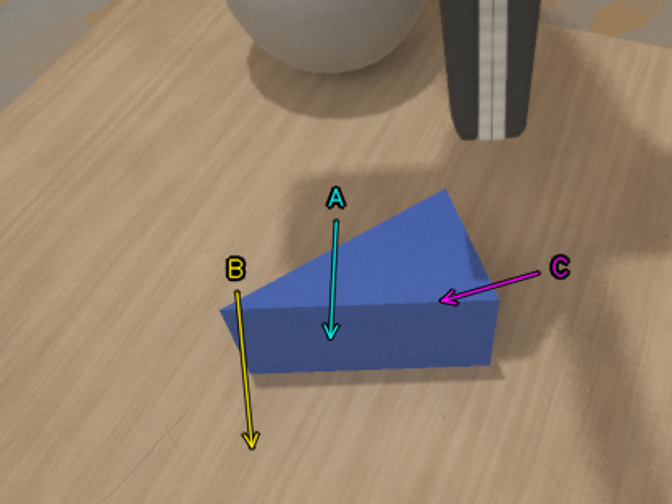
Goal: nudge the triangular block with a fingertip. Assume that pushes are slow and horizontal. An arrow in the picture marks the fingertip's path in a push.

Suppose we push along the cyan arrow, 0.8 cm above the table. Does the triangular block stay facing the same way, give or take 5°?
No
